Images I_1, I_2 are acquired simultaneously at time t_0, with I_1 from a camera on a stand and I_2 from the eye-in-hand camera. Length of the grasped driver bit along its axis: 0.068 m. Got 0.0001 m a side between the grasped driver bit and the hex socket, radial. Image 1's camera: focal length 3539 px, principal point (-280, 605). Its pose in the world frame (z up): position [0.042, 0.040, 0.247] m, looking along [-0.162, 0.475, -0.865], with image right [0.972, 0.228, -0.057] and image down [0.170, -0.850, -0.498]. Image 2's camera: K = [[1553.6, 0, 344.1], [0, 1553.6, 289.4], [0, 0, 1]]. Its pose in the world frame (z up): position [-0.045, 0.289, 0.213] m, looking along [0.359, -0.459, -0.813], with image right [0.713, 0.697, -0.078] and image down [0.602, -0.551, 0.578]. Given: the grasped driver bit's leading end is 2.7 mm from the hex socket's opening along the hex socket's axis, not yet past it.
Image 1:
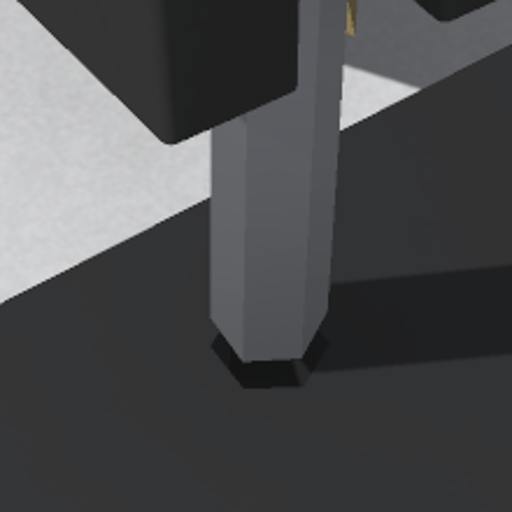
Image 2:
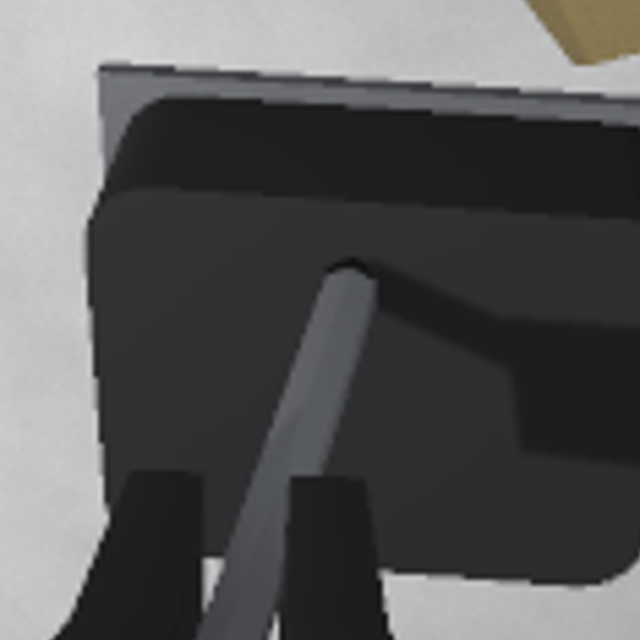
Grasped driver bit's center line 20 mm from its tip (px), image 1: (273, 188)
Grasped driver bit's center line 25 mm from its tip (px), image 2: (310, 410)
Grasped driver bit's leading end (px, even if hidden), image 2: (351, 288)

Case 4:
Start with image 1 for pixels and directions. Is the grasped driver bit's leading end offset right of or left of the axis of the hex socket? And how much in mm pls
Left, 0.3 mm
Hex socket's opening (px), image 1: (269, 345)

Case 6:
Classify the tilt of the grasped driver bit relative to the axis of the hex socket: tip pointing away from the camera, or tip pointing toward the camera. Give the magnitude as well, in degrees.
Away, 9 deg

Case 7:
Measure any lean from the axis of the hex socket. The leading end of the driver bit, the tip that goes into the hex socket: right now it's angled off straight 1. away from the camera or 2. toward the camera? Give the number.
1

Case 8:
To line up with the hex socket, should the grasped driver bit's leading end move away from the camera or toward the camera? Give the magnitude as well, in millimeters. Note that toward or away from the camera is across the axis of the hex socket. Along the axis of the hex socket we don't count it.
Toward, 0.5 mm
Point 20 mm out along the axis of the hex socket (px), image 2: (341, 366)
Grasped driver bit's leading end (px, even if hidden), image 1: (268, 317)
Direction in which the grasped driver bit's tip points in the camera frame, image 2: [0.22, -0.64, 0.74]
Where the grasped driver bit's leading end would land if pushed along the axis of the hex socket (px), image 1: (266, 338)
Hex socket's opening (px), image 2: (352, 280)
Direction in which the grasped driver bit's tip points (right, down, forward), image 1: [0.13, 0.36, 0.92]
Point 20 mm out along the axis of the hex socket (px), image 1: (292, 179)
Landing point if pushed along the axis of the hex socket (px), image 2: (352, 277)
